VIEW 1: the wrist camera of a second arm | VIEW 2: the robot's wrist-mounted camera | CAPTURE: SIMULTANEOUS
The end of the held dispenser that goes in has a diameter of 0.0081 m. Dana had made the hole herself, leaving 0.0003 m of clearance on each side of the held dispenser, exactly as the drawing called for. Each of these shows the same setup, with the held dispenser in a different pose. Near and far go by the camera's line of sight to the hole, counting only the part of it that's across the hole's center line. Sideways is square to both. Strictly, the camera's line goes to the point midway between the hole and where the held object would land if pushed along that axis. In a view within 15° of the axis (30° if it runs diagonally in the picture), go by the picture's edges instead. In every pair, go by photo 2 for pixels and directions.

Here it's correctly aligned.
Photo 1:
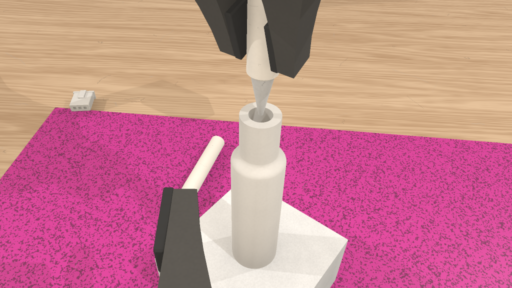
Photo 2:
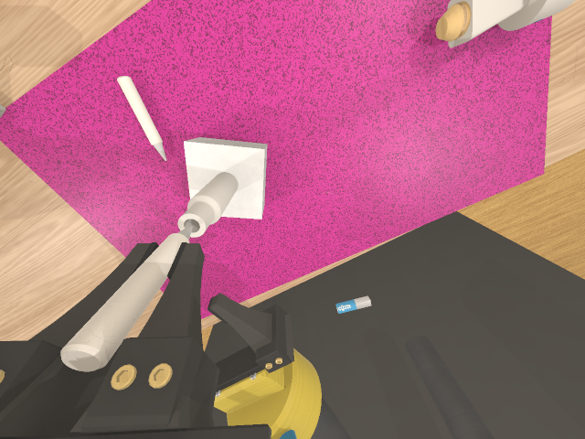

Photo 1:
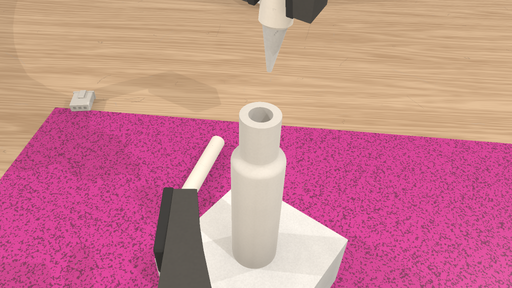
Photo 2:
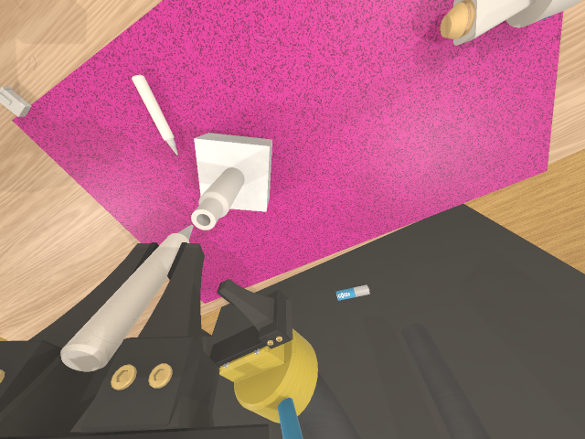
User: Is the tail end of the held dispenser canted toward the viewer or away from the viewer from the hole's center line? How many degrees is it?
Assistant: toward, 4°
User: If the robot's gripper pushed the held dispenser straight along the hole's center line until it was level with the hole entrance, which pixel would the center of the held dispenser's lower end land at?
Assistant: [201, 213]

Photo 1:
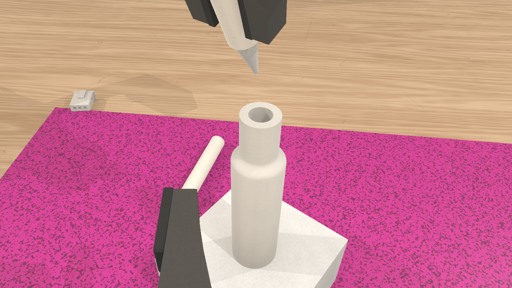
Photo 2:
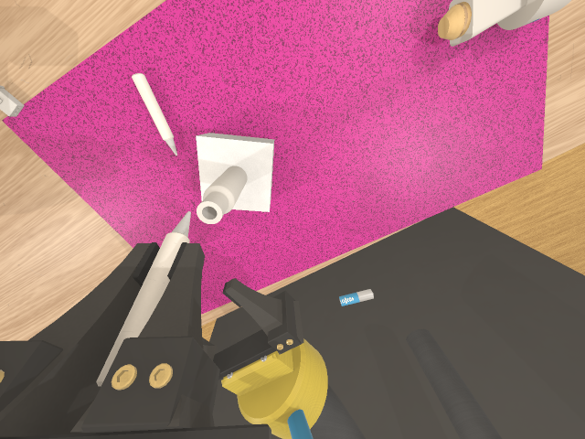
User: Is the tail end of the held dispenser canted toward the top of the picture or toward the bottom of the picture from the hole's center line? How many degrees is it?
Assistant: down, 24°
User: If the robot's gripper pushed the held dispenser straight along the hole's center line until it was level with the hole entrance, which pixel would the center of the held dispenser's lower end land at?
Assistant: [197, 204]

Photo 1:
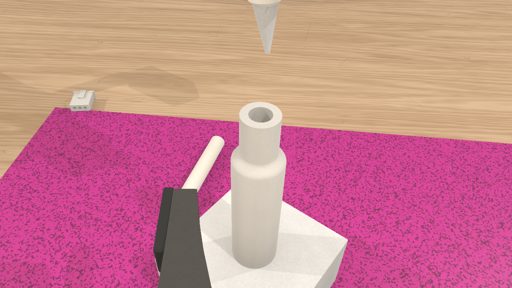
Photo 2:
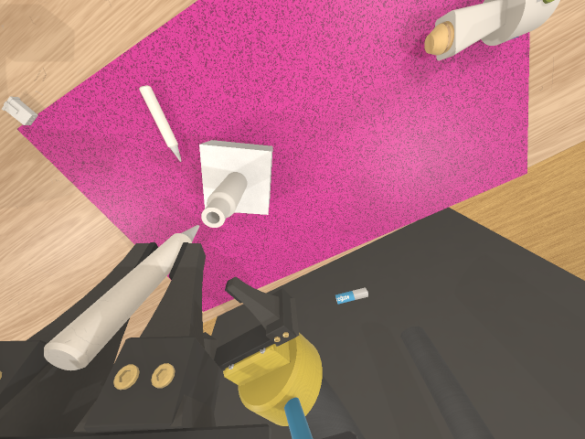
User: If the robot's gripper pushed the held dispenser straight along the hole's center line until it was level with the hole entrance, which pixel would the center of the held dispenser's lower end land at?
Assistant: [209, 210]

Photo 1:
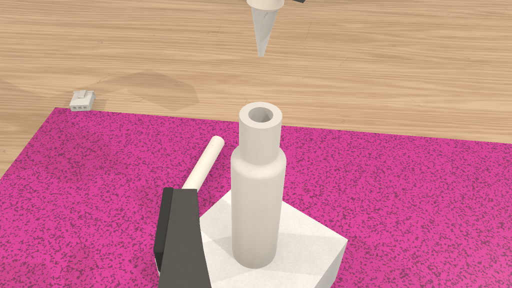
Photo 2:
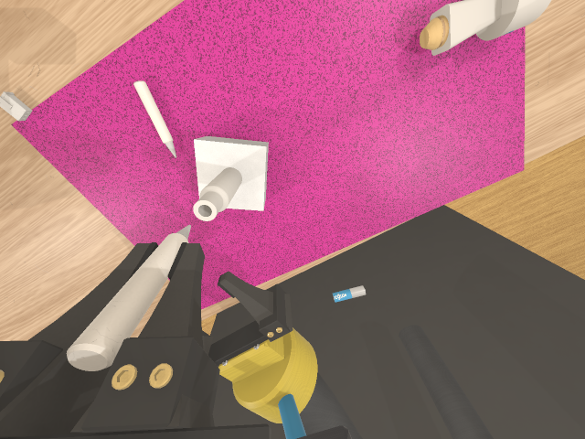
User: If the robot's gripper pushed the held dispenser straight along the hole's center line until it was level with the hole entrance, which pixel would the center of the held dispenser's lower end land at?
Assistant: [202, 210]

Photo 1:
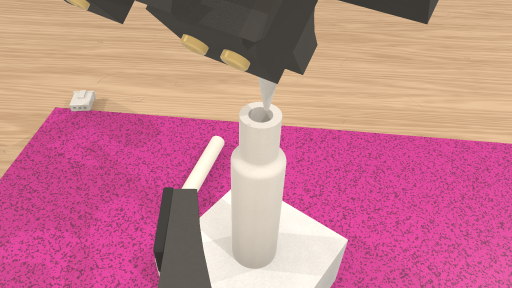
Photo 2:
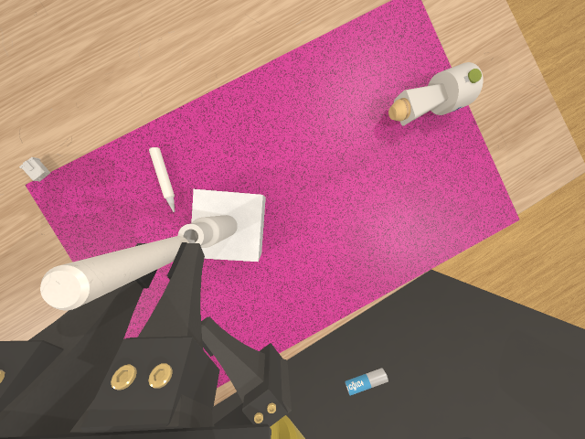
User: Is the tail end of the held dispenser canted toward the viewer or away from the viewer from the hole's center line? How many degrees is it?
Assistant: 0°
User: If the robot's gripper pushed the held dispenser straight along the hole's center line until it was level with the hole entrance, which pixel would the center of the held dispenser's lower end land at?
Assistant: [196, 240]
